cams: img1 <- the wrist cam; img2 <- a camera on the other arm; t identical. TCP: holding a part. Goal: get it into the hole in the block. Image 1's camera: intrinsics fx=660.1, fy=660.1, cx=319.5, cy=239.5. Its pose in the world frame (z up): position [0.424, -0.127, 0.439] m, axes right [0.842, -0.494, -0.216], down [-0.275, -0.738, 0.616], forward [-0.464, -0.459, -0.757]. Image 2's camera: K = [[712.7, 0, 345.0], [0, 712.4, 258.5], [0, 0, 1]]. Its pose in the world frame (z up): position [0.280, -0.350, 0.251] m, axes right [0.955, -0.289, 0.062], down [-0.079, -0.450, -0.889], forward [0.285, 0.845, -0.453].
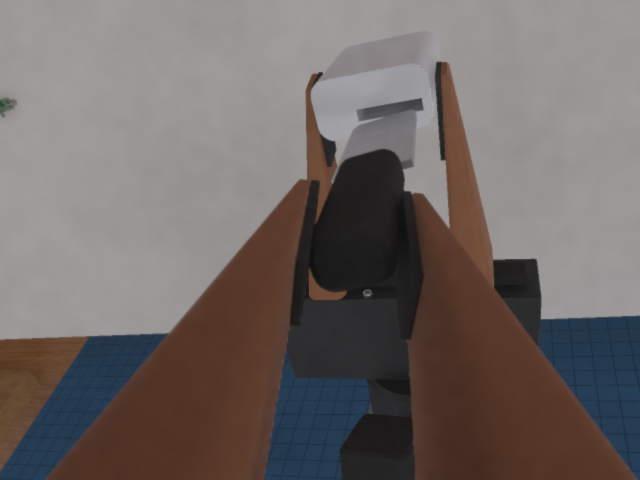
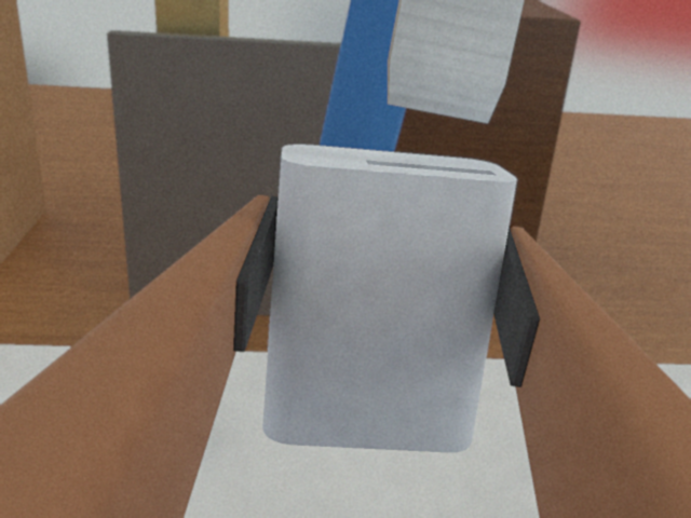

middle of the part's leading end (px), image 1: (385, 118)
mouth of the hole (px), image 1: (389, 110)
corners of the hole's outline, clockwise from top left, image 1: (356, 109), (421, 97), (423, 110), (358, 121)
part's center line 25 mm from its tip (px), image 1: (381, 134)
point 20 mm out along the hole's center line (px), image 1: (382, 126)
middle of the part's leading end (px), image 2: (438, 113)
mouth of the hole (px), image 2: (431, 167)
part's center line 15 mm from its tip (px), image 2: (454, 37)
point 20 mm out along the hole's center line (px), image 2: (444, 67)
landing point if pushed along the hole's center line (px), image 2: (430, 167)
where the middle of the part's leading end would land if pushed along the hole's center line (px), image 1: (389, 109)
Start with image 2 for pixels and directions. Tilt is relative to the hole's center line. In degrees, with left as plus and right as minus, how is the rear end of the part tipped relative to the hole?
-4.3°
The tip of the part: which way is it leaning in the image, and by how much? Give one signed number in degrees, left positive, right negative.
4.3°
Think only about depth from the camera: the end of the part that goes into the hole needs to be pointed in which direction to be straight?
Away from the camera
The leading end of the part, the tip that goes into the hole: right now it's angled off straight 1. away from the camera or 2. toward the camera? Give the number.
2
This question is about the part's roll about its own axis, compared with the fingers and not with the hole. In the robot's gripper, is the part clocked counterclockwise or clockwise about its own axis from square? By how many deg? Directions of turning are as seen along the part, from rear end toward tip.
24.6° counterclockwise
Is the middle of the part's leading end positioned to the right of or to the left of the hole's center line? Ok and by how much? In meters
0.0000 m
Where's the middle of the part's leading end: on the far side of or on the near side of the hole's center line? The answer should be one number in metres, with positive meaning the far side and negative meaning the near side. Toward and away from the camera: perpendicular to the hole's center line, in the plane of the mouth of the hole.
0.0001
